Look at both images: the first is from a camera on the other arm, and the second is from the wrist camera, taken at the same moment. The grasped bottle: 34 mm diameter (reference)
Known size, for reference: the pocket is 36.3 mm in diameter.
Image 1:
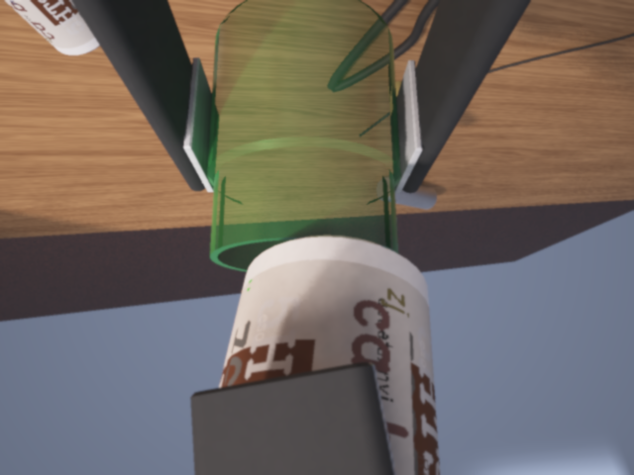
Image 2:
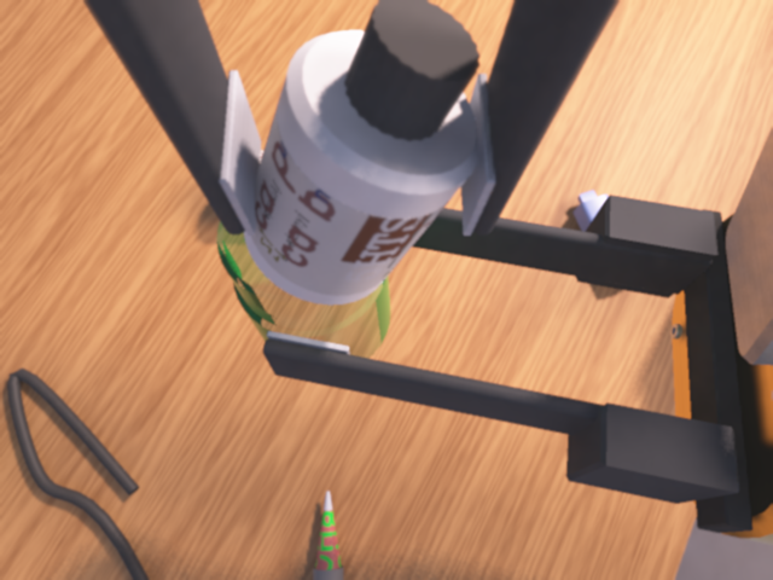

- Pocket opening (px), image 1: (304, 260)
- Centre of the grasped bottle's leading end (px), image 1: (336, 284)
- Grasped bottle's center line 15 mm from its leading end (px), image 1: (329, 358)
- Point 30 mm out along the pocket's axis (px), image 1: (305, 410)
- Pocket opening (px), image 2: (297, 228)
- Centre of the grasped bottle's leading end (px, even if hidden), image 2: (319, 240)
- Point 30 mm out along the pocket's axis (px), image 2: (268, 142)
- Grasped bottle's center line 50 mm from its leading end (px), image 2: (412, 65)
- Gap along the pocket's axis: 6.4 mm
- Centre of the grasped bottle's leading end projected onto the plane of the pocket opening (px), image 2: (323, 254)
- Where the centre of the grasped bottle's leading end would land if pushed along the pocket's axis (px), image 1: (335, 252)
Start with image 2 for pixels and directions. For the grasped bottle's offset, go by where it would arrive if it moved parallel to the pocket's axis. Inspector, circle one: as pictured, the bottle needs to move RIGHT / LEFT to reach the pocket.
Left
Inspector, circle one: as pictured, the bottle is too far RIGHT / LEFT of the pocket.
Right
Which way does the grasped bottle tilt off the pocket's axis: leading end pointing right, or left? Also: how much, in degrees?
Left, 24°
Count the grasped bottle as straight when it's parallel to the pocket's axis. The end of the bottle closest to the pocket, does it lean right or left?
It leans left.
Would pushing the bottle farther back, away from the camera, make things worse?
No
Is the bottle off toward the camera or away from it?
toward
